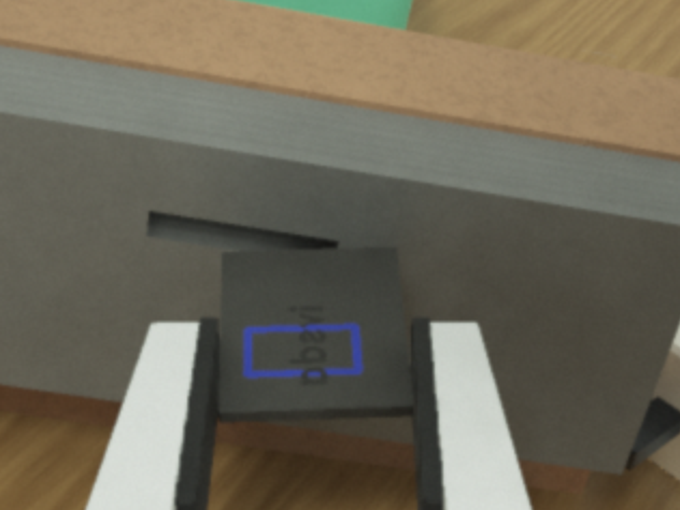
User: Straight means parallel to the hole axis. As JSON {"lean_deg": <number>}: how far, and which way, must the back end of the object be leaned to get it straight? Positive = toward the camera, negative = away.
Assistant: {"lean_deg": 3}
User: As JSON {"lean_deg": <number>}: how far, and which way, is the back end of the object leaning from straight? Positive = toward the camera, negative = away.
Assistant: {"lean_deg": -3}
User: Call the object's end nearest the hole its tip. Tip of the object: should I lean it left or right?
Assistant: Right.
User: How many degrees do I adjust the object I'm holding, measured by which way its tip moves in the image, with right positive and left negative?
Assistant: 3°
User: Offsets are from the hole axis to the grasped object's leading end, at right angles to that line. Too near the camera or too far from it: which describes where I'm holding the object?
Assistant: Too far from it.
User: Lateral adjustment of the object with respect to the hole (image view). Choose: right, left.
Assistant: Left
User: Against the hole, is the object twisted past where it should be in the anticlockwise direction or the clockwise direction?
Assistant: anticlockwise
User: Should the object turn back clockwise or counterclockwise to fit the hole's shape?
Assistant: clockwise
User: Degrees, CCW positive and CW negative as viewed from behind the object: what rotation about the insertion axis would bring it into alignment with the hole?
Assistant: -10°
